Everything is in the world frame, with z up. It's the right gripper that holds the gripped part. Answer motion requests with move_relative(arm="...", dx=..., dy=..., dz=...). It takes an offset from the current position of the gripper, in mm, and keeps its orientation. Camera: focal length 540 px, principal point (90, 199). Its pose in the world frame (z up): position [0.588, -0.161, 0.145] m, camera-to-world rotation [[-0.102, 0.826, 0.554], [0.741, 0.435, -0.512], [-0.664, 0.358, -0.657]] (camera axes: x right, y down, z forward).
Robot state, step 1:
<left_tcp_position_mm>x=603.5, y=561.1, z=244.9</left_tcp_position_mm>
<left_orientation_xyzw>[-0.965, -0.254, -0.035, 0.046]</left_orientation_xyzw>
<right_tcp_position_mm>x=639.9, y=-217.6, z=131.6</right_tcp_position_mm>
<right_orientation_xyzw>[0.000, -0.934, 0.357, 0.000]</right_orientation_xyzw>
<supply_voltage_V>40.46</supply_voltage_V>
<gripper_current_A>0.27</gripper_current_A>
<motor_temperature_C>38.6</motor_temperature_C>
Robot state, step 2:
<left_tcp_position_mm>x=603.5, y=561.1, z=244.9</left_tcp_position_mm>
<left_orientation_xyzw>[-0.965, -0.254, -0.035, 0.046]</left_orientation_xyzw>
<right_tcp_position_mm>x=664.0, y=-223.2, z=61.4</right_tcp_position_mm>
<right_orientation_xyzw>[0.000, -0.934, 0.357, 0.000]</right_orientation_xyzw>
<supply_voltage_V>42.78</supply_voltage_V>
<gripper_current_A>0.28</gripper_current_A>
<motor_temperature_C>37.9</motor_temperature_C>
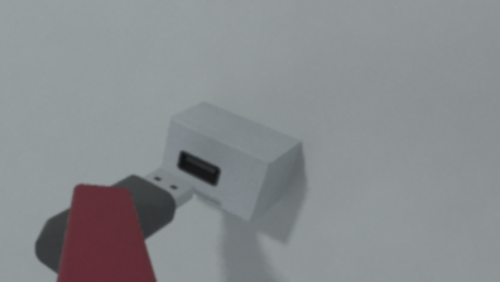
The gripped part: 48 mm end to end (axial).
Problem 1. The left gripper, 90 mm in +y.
move_relative(arm="left", dx=0.0, dy=90.0, dz=0.0)
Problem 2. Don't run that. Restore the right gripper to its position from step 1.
move_relative(arm="right", dx=-24.1, dy=5.6, dz=70.2)
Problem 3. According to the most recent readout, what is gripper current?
0.28 A
